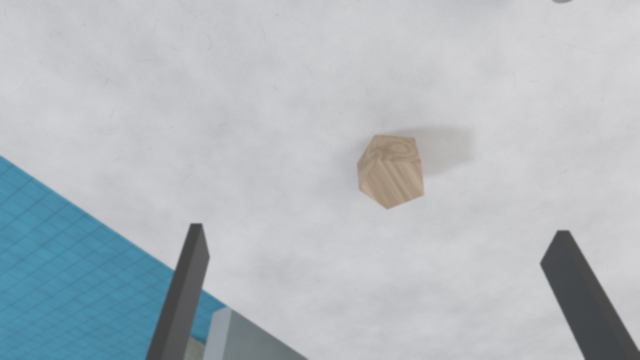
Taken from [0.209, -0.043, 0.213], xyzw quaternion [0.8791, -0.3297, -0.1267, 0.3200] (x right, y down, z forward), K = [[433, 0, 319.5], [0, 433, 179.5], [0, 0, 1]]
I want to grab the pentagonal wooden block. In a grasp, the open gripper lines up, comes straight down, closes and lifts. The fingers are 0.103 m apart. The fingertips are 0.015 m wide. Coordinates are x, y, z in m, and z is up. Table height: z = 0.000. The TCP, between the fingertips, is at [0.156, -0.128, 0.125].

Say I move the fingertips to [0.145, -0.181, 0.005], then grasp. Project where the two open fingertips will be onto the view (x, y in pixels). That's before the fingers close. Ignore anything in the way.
[310, 139] and [487, 142]

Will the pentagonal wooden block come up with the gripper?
Yes
